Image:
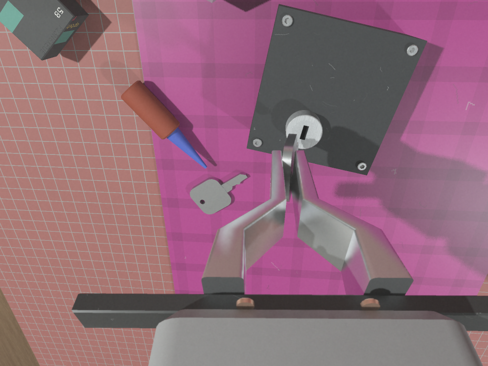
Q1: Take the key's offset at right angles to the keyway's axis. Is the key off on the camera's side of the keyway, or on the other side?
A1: the other side
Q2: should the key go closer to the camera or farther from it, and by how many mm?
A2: closer to the camera, 2 mm
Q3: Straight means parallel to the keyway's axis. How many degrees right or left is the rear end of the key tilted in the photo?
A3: 8.1° left.
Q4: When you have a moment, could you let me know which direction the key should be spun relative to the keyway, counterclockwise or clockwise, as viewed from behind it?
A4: Clockwise
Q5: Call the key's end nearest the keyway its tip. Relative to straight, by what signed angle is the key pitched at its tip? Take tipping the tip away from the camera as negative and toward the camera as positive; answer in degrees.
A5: -3.8°
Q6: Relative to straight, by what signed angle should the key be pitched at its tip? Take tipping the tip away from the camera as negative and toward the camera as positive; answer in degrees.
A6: +3.8°
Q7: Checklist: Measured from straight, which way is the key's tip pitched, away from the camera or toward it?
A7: The tip is pitched 3.8° away from the camera.
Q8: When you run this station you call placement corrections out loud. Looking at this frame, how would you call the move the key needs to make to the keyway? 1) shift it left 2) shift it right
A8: 2
